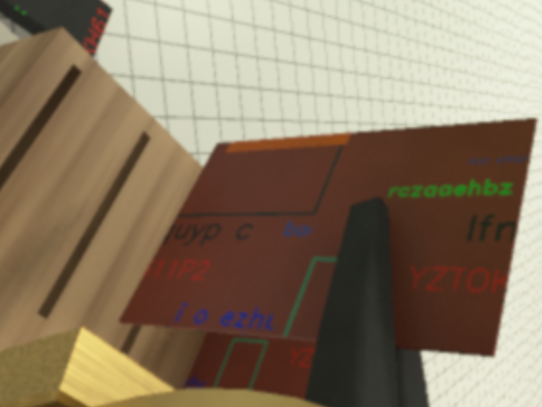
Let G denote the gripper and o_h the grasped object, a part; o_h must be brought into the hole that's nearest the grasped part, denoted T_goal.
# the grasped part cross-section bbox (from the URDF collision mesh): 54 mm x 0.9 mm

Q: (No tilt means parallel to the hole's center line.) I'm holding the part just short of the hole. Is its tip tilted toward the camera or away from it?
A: Toward the camera.
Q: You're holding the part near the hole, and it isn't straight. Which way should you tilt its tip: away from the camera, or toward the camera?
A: away
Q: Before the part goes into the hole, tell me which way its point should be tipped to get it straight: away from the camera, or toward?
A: Away
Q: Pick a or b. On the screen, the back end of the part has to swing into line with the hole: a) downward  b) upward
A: b
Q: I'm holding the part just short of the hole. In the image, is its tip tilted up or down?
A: Up
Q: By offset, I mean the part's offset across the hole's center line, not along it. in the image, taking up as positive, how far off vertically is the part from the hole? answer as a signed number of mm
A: -3 mm
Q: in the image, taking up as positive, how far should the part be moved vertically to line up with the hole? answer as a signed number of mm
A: +3 mm
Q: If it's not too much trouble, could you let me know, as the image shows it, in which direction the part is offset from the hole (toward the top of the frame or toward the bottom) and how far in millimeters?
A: Toward the bottom of the frame, 3 mm
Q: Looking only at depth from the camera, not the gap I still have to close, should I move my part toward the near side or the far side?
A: Toward the near side.
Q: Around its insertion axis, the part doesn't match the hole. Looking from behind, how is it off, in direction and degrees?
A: Clockwise by 3°
